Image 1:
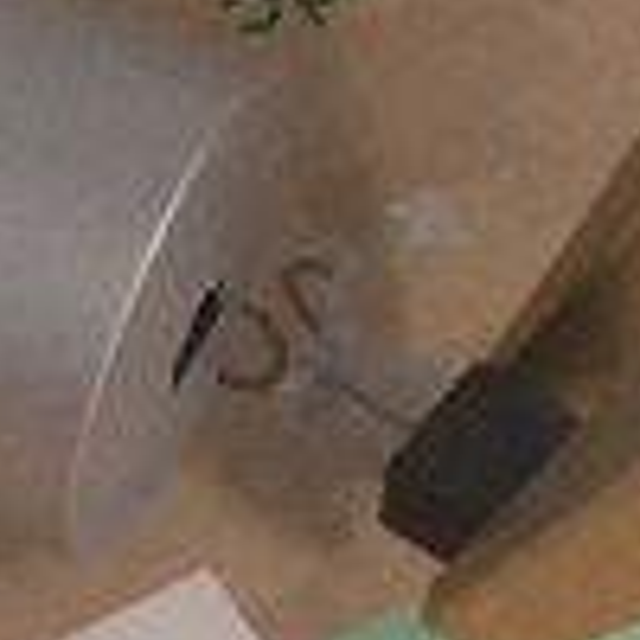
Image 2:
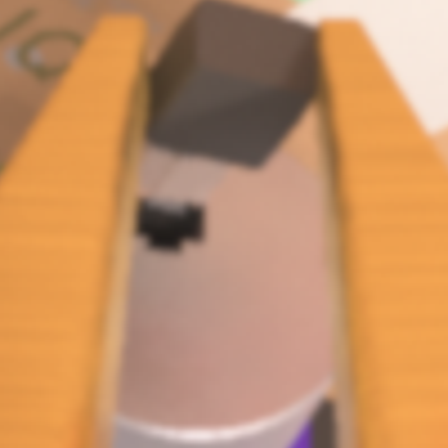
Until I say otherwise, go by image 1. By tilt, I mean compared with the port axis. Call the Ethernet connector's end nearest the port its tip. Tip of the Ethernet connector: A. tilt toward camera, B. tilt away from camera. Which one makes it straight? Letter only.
A
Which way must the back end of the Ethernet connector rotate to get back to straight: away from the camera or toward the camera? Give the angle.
Away from the camera, 6.5°
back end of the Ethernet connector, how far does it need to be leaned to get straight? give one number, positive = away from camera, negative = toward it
+6.5°
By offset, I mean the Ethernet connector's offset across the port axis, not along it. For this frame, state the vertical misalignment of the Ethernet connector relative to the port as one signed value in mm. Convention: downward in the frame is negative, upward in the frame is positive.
+2 mm
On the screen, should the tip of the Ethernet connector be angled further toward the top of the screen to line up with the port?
No
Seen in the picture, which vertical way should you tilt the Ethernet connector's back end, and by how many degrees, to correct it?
Up, 9.6°
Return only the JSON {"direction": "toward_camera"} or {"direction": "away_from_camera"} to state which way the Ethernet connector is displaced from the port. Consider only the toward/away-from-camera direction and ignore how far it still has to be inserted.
{"direction": "away_from_camera"}
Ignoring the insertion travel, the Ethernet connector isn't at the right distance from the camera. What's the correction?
Bring it closer to the camera.
